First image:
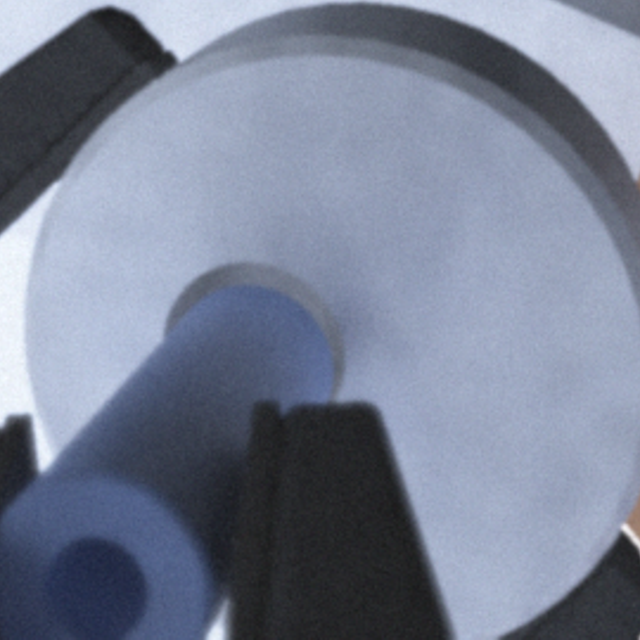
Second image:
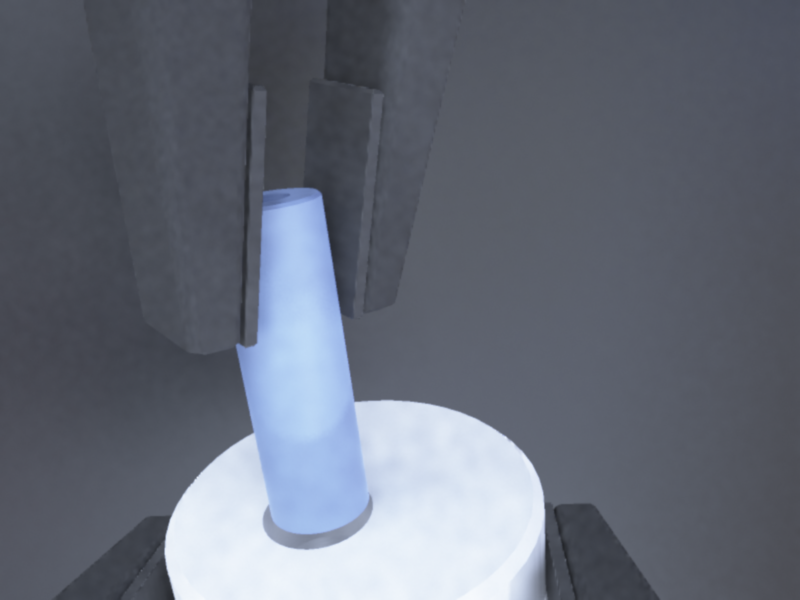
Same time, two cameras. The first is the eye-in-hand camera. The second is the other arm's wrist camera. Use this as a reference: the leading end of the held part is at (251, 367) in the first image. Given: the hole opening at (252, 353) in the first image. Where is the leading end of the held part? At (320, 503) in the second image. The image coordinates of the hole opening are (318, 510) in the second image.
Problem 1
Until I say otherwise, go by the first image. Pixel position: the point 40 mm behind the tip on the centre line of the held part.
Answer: (134, 535)
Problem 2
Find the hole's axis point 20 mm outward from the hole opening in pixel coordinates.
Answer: (197, 440)
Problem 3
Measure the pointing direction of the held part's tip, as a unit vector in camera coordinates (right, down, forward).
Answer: [0.20, -0.05, 0.98]
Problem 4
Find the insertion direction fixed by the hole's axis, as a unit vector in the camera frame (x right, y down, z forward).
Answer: [0.23, -0.12, 0.97]
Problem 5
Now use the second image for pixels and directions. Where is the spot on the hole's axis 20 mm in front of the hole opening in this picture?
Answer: (299, 402)
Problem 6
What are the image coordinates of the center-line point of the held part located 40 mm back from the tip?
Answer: (276, 261)
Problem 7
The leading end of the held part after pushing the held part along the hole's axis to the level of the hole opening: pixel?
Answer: (321, 512)
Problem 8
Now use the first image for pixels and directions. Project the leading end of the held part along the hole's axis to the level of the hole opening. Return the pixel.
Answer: (255, 360)
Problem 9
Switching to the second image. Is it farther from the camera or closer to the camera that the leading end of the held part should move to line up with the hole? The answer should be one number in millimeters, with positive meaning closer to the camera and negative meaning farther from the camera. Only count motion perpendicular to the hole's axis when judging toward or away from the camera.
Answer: -0.5
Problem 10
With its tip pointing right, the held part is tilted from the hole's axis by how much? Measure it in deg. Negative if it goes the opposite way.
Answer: 0.8
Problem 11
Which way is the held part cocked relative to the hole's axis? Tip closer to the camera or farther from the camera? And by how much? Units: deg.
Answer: closer, 4.6 degrees
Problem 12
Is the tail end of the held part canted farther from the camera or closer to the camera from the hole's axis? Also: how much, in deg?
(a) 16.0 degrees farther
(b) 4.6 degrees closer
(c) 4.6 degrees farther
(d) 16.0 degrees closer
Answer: c
